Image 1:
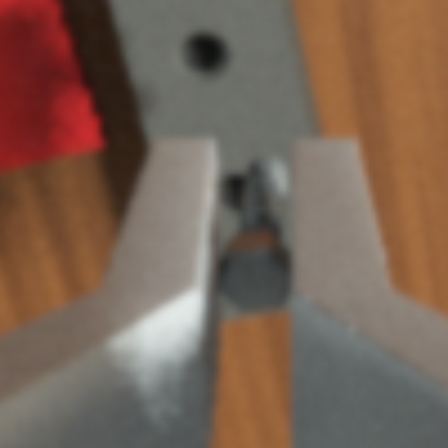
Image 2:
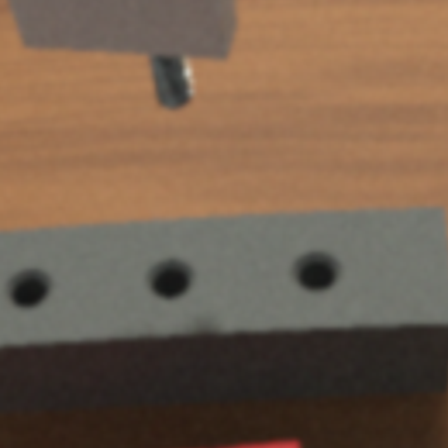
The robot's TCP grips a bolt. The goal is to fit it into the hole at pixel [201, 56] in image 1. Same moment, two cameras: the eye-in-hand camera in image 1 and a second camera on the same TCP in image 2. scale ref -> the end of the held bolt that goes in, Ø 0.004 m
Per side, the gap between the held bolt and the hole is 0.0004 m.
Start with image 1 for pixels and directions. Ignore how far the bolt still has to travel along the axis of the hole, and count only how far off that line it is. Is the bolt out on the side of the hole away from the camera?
Yes

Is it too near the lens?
No

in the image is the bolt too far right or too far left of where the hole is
too far right

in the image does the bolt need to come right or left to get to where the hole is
left
